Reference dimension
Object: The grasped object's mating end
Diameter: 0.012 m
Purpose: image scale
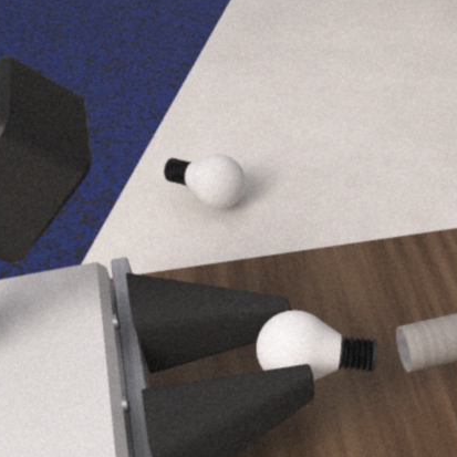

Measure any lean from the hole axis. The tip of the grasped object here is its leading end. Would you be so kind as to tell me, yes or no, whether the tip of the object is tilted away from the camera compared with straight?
No
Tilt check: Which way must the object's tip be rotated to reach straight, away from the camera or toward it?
The tip must be rotated 6° away from the camera.
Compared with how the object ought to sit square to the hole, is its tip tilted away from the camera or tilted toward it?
Toward it
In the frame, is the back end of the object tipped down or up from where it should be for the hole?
up
